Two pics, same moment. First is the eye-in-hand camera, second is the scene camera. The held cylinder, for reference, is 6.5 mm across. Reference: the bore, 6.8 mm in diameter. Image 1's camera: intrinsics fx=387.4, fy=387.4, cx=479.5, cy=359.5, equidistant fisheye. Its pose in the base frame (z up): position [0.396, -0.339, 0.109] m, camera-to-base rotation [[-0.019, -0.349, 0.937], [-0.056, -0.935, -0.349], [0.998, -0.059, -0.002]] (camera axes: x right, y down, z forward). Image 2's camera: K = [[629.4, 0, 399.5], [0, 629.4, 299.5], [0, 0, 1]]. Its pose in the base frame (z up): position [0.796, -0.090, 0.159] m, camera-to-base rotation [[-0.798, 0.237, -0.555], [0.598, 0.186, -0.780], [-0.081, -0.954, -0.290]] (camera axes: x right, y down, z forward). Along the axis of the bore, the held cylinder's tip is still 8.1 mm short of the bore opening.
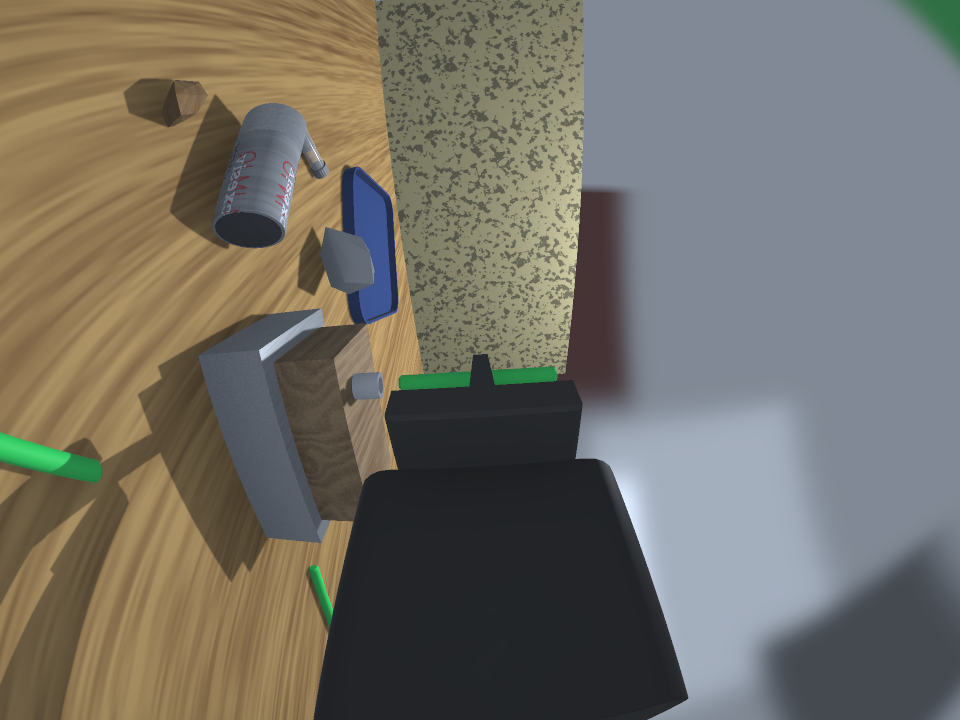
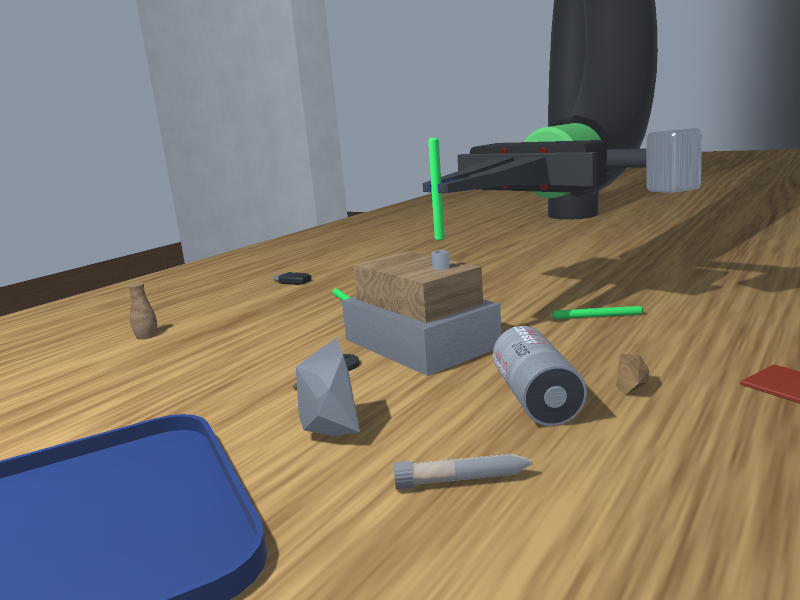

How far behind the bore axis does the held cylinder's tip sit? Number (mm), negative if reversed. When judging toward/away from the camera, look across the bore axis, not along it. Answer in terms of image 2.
0
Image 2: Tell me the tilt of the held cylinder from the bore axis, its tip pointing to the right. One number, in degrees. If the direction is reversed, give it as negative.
0
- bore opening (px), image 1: (380, 385)
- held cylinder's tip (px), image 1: (399, 383)
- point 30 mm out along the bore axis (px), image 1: (452, 381)
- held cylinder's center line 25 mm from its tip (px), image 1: (460, 379)
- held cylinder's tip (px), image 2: (439, 239)
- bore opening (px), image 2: (439, 252)
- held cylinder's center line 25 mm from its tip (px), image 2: (437, 201)
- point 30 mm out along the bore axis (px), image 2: (437, 206)
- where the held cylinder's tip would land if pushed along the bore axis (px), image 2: (440, 252)
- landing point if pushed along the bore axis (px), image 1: (380, 384)
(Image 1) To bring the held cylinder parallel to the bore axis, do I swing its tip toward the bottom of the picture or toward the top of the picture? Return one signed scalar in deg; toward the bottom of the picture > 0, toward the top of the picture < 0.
0
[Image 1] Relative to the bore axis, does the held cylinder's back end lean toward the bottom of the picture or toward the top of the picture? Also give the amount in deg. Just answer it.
0 degrees
